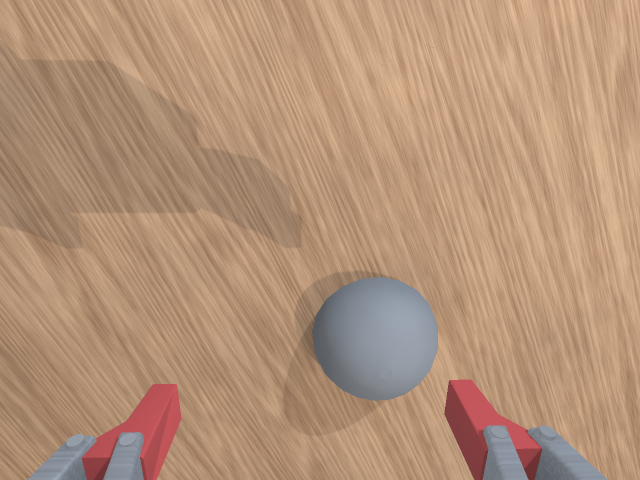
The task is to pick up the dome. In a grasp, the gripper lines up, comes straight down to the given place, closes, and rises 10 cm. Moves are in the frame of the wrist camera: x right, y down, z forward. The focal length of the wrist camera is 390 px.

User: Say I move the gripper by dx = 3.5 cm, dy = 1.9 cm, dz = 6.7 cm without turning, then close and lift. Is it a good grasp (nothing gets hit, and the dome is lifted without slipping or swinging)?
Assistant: No.

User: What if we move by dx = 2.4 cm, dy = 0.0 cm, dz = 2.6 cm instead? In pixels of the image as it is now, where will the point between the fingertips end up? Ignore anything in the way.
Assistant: (370, 375)

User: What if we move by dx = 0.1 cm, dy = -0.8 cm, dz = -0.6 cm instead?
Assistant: (318, 385)

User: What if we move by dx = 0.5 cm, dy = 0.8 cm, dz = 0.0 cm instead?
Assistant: (327, 420)

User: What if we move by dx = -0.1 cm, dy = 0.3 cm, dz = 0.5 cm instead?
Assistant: (312, 401)
